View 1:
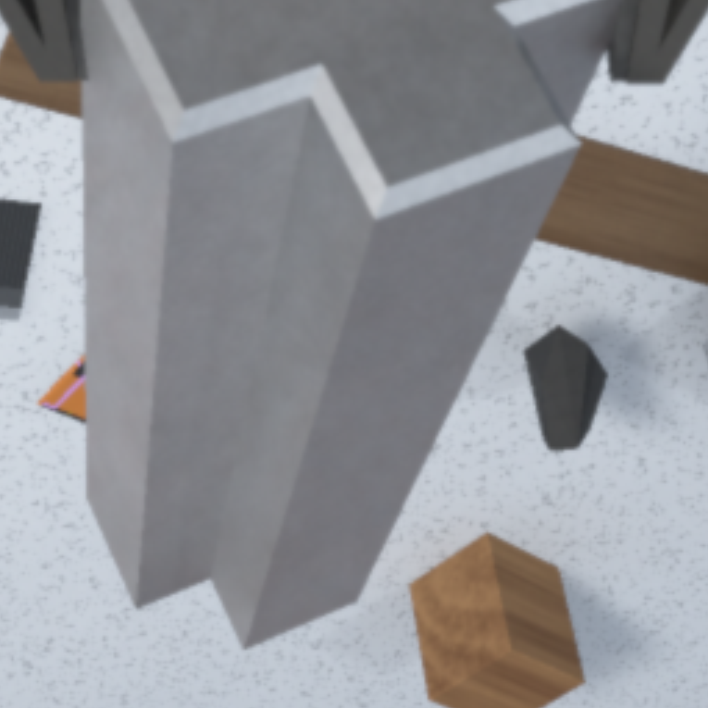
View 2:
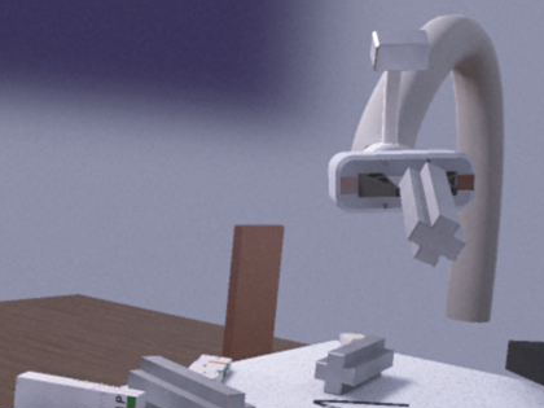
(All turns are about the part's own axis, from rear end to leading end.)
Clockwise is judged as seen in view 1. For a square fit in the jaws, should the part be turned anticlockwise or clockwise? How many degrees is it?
Clockwise, 25.7°
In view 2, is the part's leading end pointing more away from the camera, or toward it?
Toward
